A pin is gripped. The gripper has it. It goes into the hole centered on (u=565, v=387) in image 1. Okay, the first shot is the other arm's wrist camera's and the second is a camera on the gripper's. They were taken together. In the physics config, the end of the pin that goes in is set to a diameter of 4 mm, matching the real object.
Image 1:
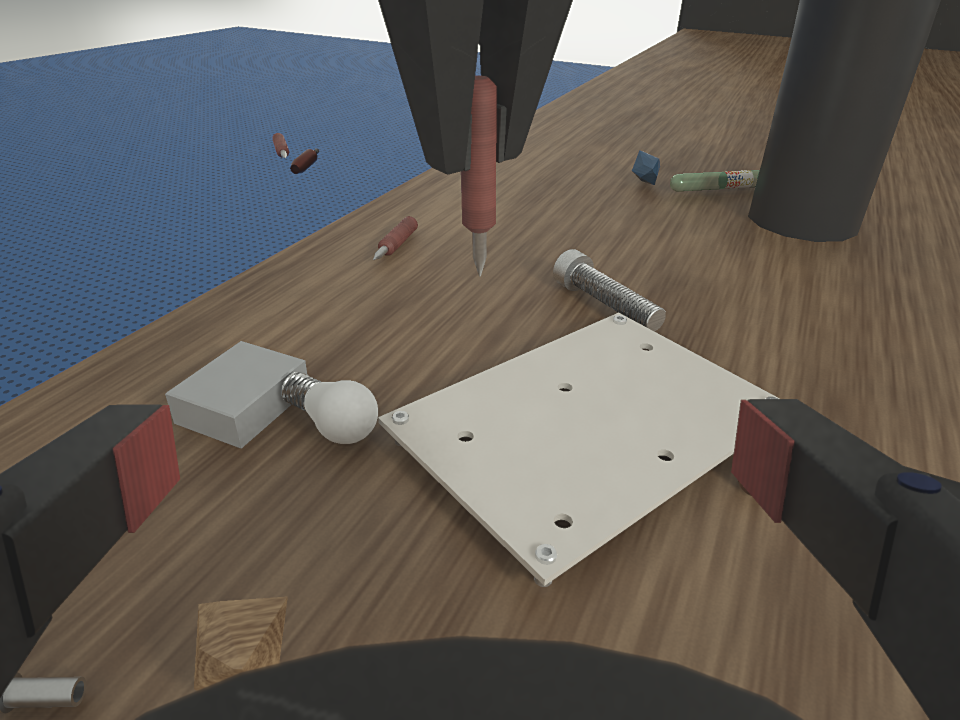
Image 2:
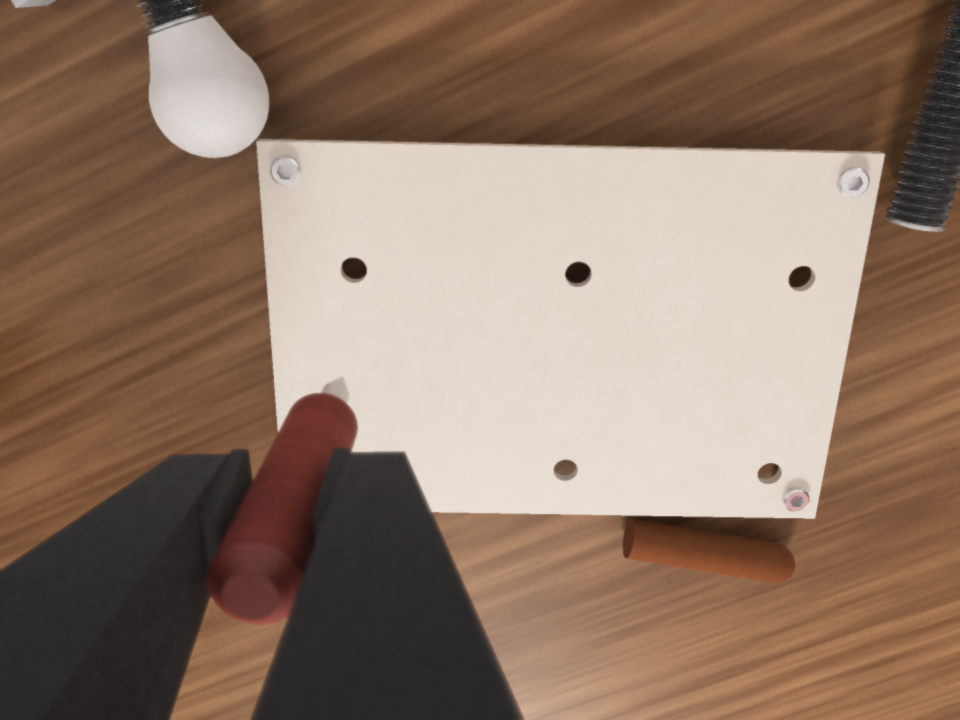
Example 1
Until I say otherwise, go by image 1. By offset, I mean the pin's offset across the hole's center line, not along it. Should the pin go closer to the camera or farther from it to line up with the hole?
Farther
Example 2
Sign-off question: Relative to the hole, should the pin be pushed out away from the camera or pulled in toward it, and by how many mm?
Out away from the camera, 27 mm
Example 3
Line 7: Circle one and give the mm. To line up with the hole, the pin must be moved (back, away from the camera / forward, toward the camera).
Back, away from the camera, 27 mm
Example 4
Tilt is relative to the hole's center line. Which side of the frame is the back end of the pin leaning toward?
Left
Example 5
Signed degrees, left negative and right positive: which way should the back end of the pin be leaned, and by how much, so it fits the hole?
+2.1°
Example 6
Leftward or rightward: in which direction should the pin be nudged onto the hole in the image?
Rightward
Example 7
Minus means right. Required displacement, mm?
-30 mm
